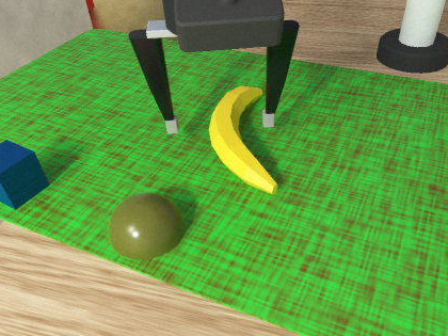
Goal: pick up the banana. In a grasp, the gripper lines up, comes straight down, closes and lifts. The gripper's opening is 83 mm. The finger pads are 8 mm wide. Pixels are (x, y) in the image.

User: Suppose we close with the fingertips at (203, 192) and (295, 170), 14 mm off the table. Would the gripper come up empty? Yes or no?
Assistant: Yes
